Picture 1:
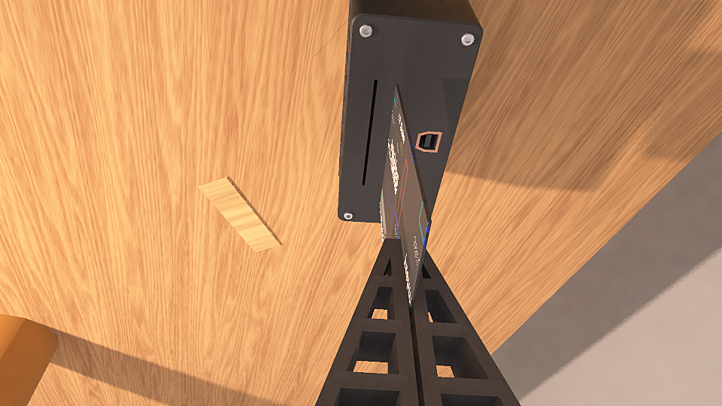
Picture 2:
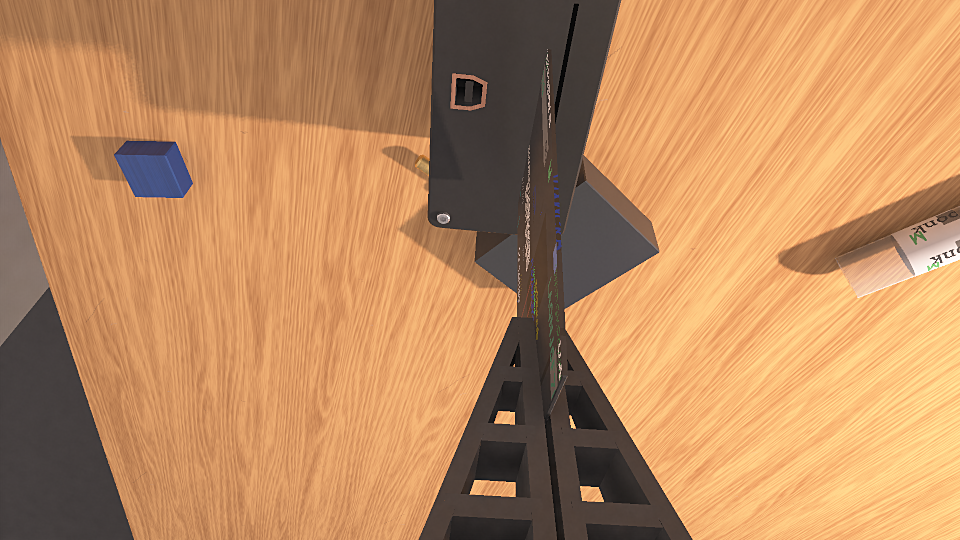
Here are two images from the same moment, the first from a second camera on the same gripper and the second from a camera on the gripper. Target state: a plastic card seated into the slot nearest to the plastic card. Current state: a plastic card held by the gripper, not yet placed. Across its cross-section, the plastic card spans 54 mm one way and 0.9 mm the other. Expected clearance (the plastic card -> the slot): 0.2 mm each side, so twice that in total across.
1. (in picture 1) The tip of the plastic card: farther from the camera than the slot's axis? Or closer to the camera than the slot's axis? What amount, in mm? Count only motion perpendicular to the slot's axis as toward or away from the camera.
3.1 mm closer
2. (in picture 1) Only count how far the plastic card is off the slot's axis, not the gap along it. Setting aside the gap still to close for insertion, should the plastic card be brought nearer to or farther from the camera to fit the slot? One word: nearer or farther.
farther
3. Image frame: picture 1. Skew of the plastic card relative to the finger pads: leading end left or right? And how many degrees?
1° left
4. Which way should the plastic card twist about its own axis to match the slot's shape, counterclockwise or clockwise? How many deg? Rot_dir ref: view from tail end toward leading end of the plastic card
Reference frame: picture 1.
0°
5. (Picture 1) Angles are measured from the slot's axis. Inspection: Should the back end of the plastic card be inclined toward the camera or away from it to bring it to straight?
The back end should be inclined 10° away from the camera.
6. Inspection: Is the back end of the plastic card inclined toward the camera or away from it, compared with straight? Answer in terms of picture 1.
The back end is inclined 10° toward the camera.
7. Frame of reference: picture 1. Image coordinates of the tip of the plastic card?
(388, 149)
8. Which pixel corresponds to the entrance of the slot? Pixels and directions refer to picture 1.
(369, 137)
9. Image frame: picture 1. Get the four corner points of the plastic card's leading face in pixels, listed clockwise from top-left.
(395, 87), (397, 87), (382, 202), (380, 202)
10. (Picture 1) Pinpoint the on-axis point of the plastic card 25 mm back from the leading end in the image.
(392, 181)
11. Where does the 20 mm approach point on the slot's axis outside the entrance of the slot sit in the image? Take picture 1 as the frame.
(370, 167)
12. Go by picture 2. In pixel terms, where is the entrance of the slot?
(557, 101)
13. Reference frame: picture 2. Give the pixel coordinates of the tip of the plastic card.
(532, 136)
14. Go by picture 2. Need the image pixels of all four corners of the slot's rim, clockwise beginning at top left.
(573, 7), (578, 7), (544, 177), (540, 177)
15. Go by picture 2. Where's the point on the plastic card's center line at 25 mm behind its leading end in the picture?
(533, 203)
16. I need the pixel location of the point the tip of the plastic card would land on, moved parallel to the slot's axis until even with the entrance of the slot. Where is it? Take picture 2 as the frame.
(531, 112)
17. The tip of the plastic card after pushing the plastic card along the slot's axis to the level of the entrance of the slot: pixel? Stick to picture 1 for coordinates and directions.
(386, 130)
